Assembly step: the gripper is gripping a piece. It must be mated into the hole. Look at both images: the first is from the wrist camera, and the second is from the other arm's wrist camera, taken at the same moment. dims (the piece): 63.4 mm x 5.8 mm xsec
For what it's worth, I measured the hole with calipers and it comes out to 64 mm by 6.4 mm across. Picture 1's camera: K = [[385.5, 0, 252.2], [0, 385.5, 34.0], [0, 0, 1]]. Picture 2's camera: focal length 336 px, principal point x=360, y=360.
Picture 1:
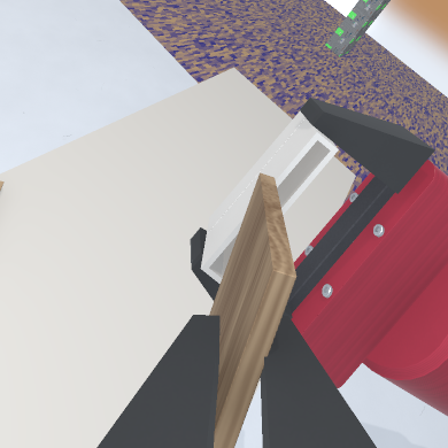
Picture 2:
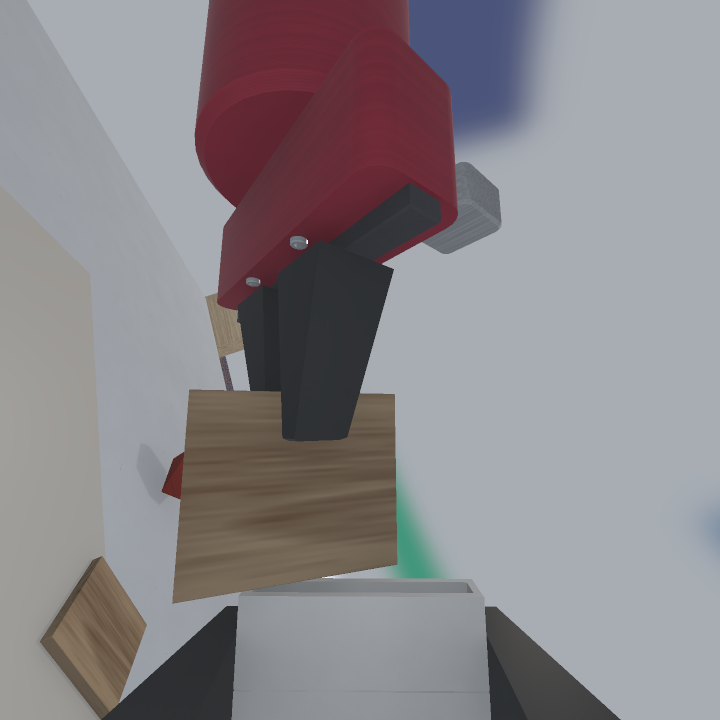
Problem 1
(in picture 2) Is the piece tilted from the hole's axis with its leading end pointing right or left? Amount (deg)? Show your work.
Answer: Leading end at x=295, y=577
30 mm back along its center line: x=298, y=471
If it were straight, that would be at x=299, y=471
The difference has a component of 0.2 px left
At about 3.28 px/mm, that's 0.2 / 3.28 = 0.1 mm
Its rear end leans asin(0.1 / 30) = 0° that way
Answer: 0°

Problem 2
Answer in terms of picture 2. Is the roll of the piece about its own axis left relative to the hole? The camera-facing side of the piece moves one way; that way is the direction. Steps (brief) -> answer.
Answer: Across its leading end, its midline runs from x=173, y=598 to x=393, y=561
Matched to the hole, that would run from x=188, y=577 to x=404, y=578
So it's rolled about 21° right
Answer: no

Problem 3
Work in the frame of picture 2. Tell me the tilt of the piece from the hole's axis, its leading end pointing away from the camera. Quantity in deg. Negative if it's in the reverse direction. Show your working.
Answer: If it were straight, the piece would be seen about 67° from end-on
It's seen about 66° from end-on
Its rear end leans 67 - 66 = 1° toward the camera, so its leading end points away from the camera
Answer: 1

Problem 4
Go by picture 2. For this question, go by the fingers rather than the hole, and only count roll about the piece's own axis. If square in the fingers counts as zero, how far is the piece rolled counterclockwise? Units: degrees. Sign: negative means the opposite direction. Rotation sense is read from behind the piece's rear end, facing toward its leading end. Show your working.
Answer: Across its leading end, its midline runs from x=173, y=598 to x=393, y=561
Square in the fingers, that would run from x=174, y=618 to x=377, y=550
So it's rolled about 18° clockwise
Answer: -18
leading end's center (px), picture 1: x=239, y=253
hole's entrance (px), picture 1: x=269, y=209
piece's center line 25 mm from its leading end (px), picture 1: x=239, y=304
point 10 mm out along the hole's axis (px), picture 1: x=271, y=223
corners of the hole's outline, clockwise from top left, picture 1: x=317, y=140, x=330, y=150, x=221, y=278, x=208, y=267
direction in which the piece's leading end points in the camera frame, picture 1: [-0.04, -0.05, 1.00]
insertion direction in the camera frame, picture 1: [-0.03, -0.04, 1.00]
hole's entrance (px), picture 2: x=361, y=586
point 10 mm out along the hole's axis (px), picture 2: x=361, y=550
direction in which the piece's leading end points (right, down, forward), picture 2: [0.00, 0.99, -0.16]
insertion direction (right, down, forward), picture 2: [0.00, 0.99, -0.17]
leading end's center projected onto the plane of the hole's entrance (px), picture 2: x=295, y=588
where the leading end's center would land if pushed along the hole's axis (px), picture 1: x=239, y=249

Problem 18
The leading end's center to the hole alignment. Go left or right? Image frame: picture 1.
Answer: right

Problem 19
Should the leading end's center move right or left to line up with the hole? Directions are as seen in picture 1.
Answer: right
